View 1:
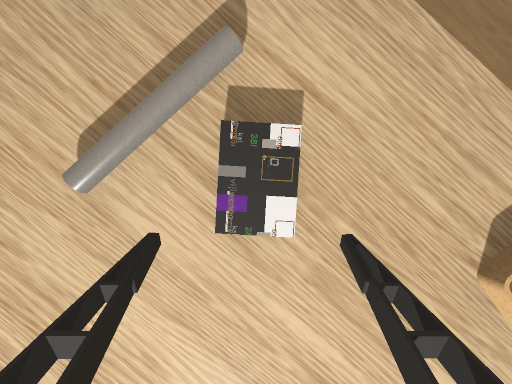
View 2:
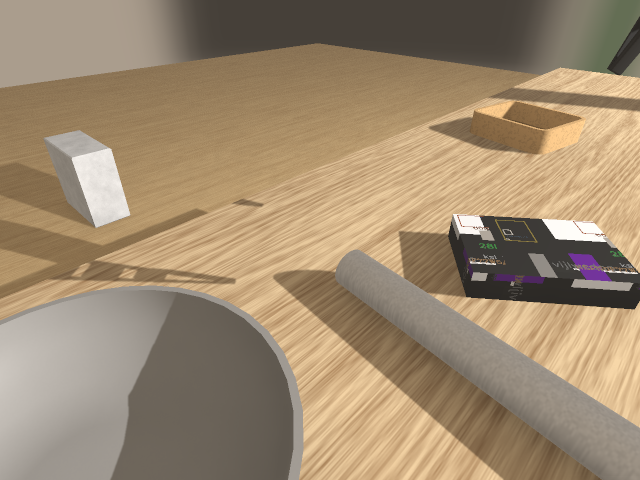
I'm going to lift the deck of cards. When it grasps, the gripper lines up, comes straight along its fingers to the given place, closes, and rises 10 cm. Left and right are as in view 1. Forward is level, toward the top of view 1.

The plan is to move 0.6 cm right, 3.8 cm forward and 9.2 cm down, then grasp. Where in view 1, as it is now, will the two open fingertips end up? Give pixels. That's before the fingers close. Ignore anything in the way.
[208, 166] and [309, 167]

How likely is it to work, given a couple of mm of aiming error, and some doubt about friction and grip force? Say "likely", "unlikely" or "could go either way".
could go either way

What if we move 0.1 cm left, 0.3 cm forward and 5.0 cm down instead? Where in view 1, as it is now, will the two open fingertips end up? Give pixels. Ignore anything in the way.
[186, 216] and [313, 217]

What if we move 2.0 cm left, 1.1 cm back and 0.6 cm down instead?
[123, 258] and [295, 259]

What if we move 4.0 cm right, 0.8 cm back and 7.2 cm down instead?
[249, 227] and [359, 228]
